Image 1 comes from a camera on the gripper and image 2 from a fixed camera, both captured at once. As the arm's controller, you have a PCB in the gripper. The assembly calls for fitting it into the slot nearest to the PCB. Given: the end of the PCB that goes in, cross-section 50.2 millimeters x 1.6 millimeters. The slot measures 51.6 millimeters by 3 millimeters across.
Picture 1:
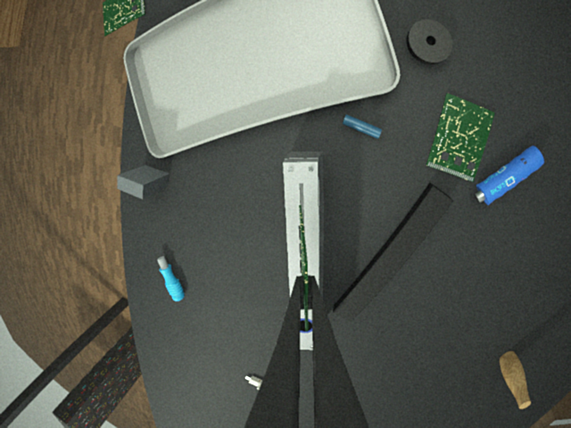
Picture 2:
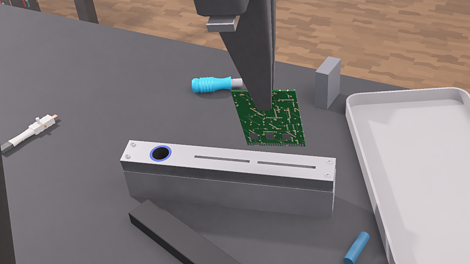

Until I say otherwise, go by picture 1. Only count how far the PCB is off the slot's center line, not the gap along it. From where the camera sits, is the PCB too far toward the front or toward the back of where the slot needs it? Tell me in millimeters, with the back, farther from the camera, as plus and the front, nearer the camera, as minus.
+7 mm
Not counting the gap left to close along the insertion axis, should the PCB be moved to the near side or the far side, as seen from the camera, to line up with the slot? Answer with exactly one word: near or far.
near
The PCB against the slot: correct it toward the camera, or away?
toward the camera
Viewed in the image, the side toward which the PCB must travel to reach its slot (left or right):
Left
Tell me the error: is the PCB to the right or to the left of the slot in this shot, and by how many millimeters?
To the right, 1 millimeter
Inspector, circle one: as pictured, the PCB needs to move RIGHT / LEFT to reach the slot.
Left
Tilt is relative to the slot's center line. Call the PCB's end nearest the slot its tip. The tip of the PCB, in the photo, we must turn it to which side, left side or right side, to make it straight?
right
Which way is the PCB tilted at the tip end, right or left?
Left
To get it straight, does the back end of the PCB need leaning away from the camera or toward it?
Toward the camera
